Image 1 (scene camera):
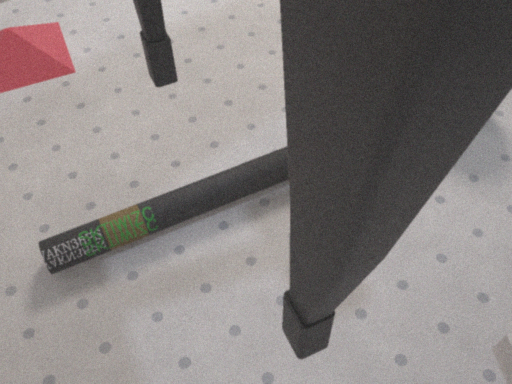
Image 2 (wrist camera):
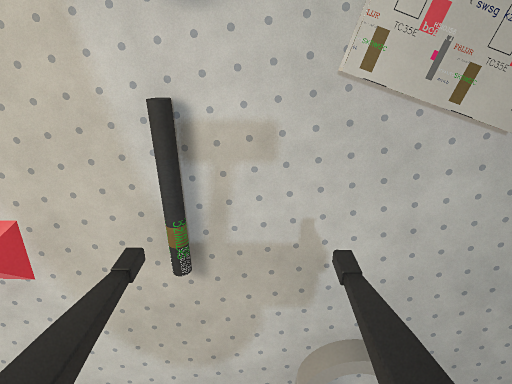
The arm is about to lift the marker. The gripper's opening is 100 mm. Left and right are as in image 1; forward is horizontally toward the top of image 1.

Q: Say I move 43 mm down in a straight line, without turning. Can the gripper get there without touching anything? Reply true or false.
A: true
